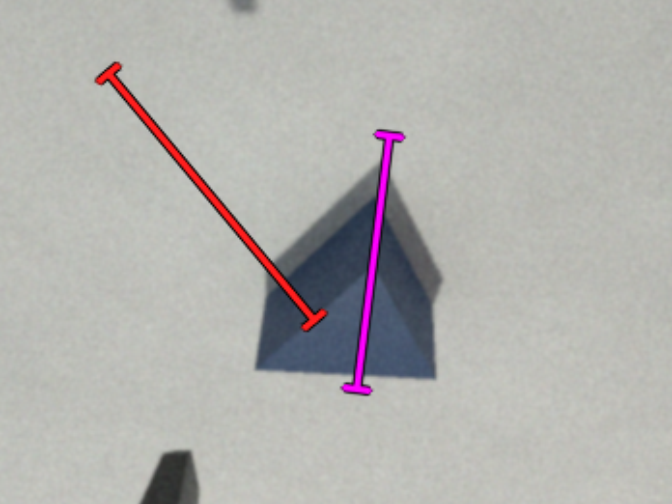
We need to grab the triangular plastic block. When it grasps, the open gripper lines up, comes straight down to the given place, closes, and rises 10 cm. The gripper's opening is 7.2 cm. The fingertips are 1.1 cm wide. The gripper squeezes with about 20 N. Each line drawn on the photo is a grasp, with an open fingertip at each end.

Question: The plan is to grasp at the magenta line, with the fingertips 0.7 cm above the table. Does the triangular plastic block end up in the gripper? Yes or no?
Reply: Yes
